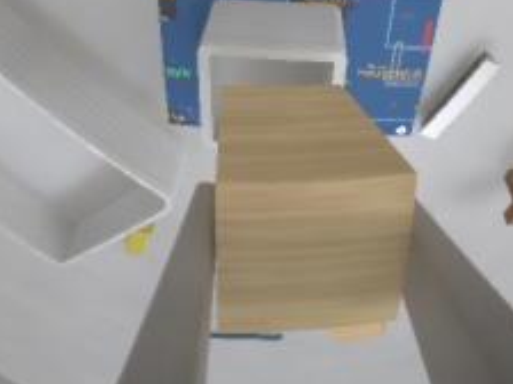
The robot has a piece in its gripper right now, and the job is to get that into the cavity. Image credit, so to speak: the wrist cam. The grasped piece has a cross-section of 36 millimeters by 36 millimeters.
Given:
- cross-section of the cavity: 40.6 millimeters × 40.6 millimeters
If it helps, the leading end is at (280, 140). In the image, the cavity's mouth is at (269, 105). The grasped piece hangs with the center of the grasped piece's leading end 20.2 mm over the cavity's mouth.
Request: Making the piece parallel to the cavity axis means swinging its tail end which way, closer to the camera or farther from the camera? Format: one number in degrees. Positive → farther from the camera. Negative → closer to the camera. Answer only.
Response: +24
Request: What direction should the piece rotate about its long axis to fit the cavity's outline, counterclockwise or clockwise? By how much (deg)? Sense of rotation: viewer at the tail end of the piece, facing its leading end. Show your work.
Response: Across its leading end, its midline runs from (221, 140) to (338, 138)
Matched to the cavity, that would run from (221, 139) to (338, 139)
So it's rolled about 1° counterclockwise
Final answer: clockwise, 1°
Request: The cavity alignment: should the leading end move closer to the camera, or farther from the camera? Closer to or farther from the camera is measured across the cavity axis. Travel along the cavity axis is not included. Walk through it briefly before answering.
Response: Leading end at (280, 140), cavity at (269, 105)
Gap along the axis ≈ 20.2 mm
Pushed straight in, it lands at (283, 99)
Its miss has a component of 7.4 px closer to the camera
Scale that way ≈ 2.16 px/mm
Offset = 7.4 / 2.16 = 3.4 mm
Final answer: farther
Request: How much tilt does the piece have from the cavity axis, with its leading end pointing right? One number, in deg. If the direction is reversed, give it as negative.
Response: -6
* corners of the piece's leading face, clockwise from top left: (221, 85), (340, 84), (335, 188), (221, 191)
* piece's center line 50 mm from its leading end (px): (302, 219)
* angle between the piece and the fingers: 7°
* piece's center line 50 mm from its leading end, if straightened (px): (270, 279)
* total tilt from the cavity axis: 25°
